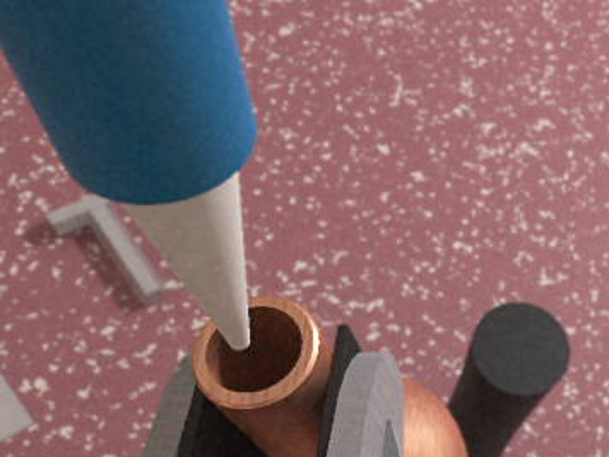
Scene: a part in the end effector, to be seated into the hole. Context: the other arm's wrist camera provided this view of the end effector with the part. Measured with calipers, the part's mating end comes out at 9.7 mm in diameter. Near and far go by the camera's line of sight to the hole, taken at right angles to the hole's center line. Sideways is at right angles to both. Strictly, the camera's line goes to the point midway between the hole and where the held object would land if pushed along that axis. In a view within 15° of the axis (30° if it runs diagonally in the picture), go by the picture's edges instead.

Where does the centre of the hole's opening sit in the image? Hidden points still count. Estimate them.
[254, 348]
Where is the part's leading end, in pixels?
[239, 341]
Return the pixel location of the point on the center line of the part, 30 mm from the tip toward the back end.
[157, 125]
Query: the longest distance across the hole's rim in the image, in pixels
101 px
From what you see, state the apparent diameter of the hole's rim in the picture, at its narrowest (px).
82 px
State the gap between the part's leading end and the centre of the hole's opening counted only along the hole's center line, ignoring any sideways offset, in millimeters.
5 mm
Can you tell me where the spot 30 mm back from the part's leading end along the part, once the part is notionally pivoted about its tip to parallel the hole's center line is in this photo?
[90, 155]
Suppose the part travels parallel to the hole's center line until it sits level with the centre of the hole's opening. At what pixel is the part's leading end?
[255, 360]
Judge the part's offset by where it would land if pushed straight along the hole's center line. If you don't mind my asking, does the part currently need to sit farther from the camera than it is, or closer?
farther
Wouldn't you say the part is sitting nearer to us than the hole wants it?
Yes
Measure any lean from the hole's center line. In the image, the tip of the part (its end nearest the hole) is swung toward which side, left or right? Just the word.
left
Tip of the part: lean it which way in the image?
Right
